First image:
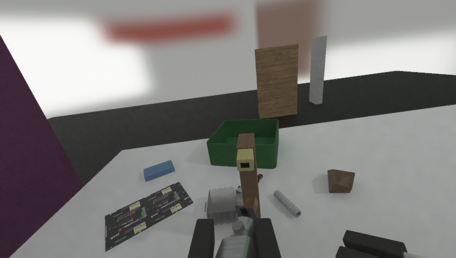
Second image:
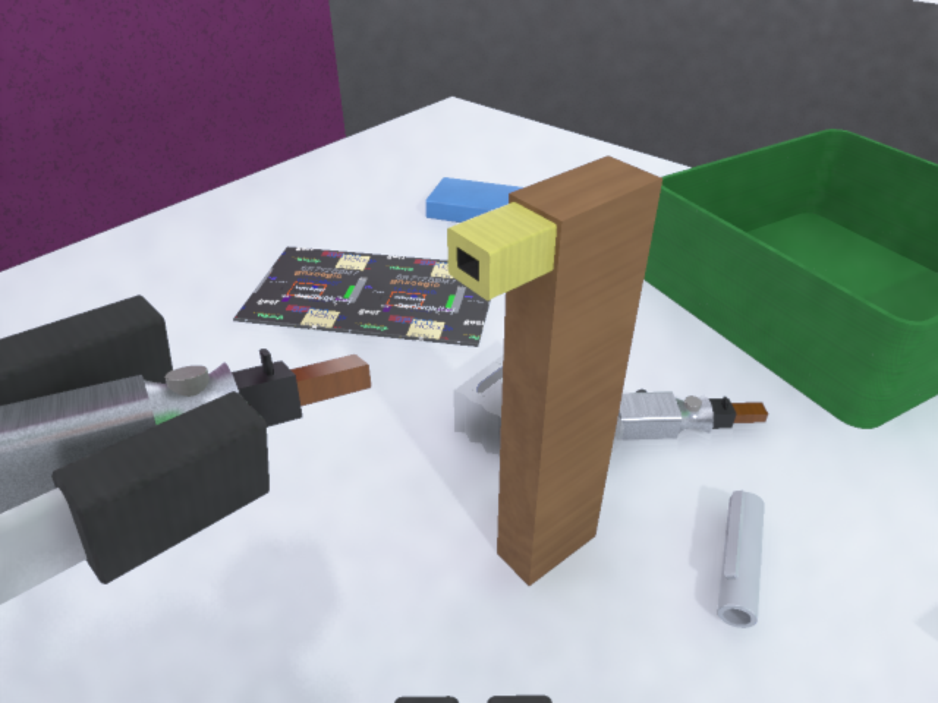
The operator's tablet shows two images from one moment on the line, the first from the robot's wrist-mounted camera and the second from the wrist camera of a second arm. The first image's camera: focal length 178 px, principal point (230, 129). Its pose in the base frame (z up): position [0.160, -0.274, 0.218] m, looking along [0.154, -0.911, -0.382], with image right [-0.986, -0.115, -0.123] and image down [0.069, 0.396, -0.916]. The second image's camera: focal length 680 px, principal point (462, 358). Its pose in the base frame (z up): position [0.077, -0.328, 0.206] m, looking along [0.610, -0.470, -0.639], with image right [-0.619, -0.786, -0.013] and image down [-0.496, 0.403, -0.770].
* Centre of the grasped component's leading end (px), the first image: (252, 199)
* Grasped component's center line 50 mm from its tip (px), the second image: (72, 443)

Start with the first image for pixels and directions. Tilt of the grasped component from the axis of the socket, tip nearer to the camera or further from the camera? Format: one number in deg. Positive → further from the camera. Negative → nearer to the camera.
5

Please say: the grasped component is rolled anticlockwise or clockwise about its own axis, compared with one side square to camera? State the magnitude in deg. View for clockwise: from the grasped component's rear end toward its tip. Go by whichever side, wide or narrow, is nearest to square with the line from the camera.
Can't tell exactly from this view: probably between 16° anticlockwise and 50° anticlockwise. I'd look again from closer, or from another side.
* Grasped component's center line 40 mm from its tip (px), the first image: (238, 250)
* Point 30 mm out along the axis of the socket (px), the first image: (243, 189)
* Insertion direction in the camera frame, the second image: [0.79, -0.40, 0.47]

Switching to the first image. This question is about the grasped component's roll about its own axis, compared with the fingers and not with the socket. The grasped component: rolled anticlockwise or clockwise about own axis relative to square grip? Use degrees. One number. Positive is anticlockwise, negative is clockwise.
23
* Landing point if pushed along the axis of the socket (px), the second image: (484, 312)
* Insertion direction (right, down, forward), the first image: [0.11, -0.40, 0.91]

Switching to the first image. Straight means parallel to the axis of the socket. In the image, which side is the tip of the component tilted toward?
Right
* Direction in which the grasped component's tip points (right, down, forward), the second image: [0.87, -0.23, 0.43]
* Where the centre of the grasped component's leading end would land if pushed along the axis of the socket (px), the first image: (252, 173)
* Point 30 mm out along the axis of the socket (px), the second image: (343, 317)

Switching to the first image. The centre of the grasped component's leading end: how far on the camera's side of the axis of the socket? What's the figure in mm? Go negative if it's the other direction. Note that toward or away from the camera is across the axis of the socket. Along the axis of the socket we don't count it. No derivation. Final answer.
-8.5
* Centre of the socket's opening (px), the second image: (467, 264)
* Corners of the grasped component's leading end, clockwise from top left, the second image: (355, 353), (369, 363), (372, 387), (358, 376)

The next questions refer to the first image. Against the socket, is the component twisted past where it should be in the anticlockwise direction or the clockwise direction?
anticlockwise

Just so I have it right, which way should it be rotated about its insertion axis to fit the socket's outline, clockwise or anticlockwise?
Clockwise
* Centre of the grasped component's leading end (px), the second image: (363, 370)
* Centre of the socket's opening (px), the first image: (245, 165)
